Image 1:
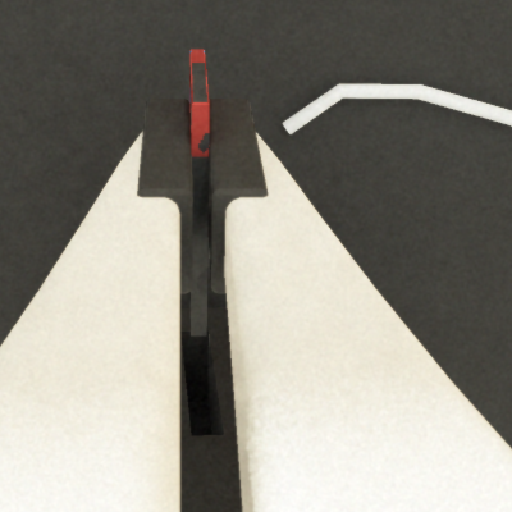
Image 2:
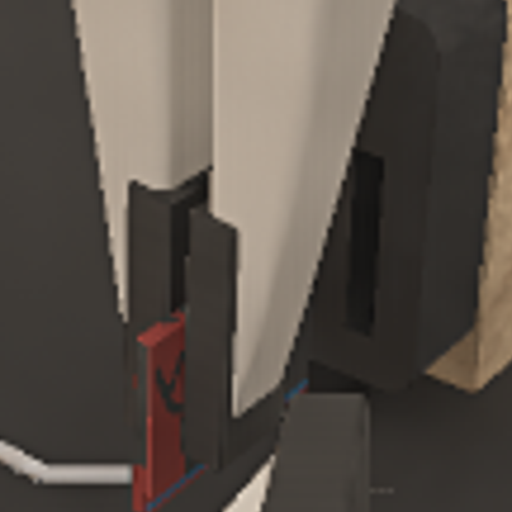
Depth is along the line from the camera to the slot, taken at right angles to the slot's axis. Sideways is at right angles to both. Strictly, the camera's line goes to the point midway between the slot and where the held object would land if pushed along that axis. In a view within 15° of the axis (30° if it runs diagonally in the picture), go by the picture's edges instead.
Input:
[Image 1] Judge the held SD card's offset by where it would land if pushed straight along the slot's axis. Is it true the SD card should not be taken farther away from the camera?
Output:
Yes
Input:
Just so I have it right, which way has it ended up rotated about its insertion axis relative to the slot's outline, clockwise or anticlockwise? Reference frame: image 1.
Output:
Clockwise
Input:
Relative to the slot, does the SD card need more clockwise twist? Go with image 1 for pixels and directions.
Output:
No.
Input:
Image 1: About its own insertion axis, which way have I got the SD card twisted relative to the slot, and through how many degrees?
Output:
Clockwise, through 3.0 degrees.
